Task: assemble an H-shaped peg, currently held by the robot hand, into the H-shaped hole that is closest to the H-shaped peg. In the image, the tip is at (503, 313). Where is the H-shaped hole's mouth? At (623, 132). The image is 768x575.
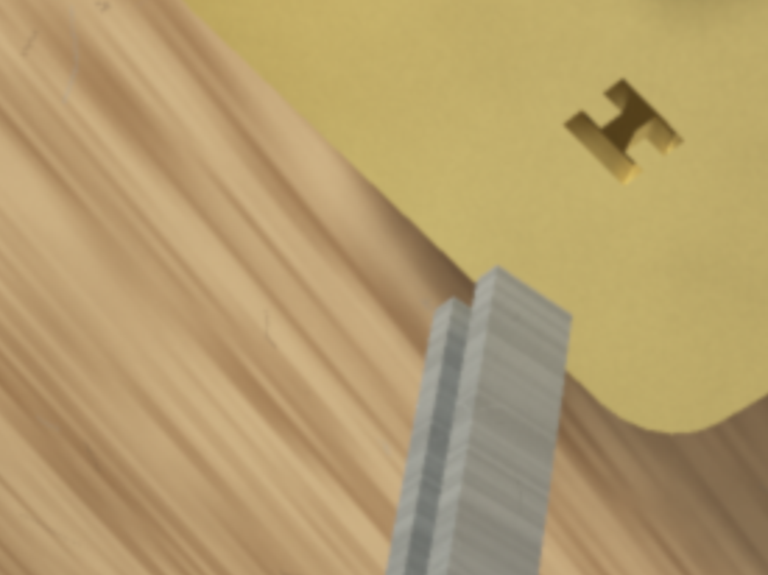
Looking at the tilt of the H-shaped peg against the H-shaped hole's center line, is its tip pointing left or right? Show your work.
Tip at (503, 313)
30 mm back along its center line: (464, 556)
If it were straight, that would be at (399, 509)
The difference has a component of 79.7 px right
At about 11.09 px/mm, that's 79.7 / 11.09 = 7.2 mm
Its tail end leans asin(7.2 / 30) = 14° that way, so its tip points left
Answer: left
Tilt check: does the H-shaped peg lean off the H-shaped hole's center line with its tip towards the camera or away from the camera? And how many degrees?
5° towards
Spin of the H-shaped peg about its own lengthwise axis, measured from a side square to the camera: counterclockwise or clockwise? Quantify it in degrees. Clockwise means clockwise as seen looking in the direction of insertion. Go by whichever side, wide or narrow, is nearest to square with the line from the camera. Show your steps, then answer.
Across its tip, its midline runs from (465, 288) to (540, 337)
Square to the camera, that would run from (454, 305) to (551, 320)
So it's rolled about 34° clockwise
Answer: 34° clockwise
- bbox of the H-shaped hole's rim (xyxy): [568, 78, 678, 184]
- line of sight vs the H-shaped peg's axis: 48°
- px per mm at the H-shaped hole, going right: 8.8
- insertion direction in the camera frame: [0.33, -0.63, 0.70]
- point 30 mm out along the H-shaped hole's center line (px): (545, 285)
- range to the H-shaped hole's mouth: 23.4 cm
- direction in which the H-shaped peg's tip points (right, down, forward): [0.14, -0.77, 0.62]
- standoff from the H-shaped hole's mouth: 37.8 mm
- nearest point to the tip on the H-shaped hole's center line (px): (522, 330)
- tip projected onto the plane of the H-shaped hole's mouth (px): (606, 116)
